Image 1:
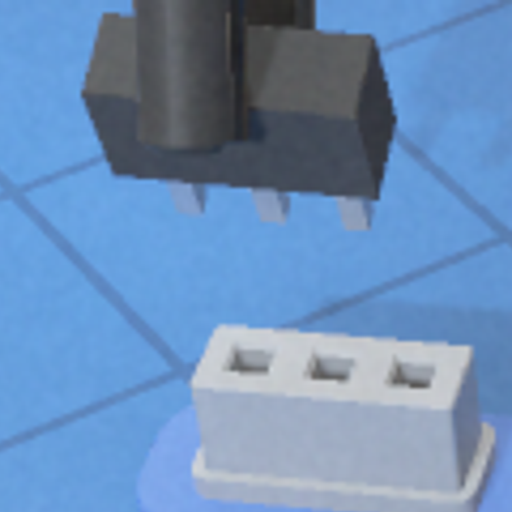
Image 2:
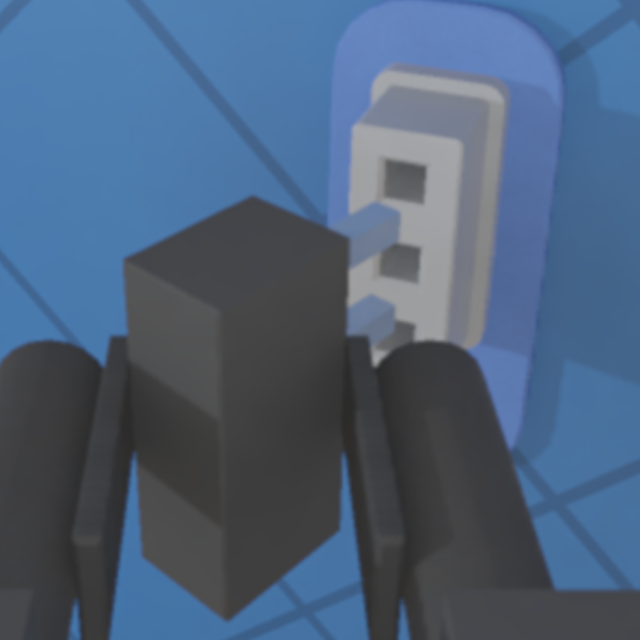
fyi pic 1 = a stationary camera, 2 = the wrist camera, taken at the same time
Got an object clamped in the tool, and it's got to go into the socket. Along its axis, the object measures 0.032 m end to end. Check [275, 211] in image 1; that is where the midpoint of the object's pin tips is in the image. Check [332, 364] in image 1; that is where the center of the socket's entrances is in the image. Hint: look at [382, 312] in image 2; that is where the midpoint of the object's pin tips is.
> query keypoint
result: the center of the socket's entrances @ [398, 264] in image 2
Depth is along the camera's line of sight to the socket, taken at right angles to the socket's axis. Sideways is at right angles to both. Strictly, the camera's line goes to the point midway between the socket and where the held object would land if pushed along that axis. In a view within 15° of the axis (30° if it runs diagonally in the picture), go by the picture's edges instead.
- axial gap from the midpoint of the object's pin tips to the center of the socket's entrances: 22.1 mm
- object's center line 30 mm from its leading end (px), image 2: [193, 436]
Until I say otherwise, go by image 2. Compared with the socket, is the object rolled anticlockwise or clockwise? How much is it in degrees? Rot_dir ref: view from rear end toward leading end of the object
0.0°
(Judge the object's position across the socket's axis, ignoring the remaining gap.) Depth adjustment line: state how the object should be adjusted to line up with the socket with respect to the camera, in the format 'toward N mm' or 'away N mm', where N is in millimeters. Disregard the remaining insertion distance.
away 7.8 mm
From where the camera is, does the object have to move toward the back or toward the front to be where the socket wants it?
back
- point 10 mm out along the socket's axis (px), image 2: [375, 301]
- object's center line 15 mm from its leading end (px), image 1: [254, 145]
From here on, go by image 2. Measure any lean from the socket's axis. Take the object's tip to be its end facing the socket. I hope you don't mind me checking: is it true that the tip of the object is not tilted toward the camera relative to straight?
No
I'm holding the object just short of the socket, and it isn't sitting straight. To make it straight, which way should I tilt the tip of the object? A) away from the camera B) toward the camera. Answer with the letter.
A
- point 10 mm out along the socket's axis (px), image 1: [324, 306]
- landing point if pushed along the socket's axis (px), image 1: [295, 342]
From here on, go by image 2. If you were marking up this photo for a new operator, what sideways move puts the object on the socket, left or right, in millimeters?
Left, 1.4 mm
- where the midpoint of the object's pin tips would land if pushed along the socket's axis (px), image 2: [432, 227]
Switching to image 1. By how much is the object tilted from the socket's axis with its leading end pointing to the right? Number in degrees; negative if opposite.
+6.0
